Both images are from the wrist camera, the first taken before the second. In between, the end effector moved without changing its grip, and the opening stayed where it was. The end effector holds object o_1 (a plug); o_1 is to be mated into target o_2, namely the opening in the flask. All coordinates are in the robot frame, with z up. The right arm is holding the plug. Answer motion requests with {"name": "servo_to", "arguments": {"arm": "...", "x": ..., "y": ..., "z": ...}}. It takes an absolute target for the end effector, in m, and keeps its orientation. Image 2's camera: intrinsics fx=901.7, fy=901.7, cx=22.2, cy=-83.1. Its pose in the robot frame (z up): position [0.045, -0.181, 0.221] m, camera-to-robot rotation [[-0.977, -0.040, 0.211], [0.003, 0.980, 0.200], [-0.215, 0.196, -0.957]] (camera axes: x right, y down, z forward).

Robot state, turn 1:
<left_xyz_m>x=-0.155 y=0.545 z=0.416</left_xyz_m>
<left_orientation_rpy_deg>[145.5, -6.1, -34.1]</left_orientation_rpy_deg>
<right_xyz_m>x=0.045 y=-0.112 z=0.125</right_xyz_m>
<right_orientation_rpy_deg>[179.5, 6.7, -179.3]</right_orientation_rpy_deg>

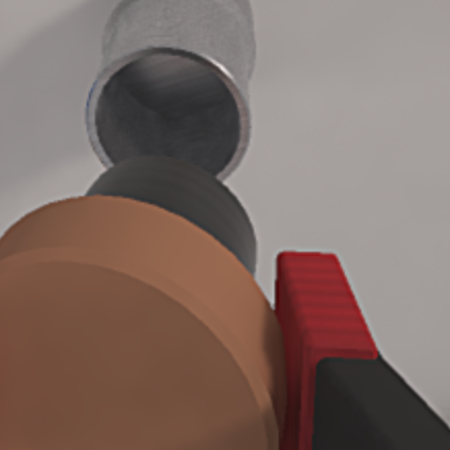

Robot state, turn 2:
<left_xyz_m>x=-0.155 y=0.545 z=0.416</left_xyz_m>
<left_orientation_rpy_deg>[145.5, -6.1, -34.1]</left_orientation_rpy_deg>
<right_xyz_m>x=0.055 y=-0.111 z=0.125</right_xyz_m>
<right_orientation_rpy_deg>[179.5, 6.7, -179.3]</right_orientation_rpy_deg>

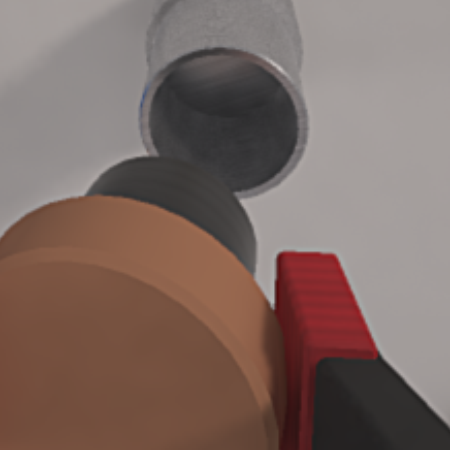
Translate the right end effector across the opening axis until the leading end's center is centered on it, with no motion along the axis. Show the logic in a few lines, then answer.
Now at x=0.055 y=-0.111 z=0.125
Move by x=-0.008 y=0.001 z=0.000
x: 0.055 - 0.008 = 0.047
y: -0.111 + 0.001 = -0.110
z: 0.125 + 0.000 = 0.125
Answer: {"name": "servo_to", "arguments": {"arm": "right", "x": 0.047, "y": -0.110, "z": 0.125}}
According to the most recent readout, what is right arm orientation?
[179.5, 6.7, -179.3]
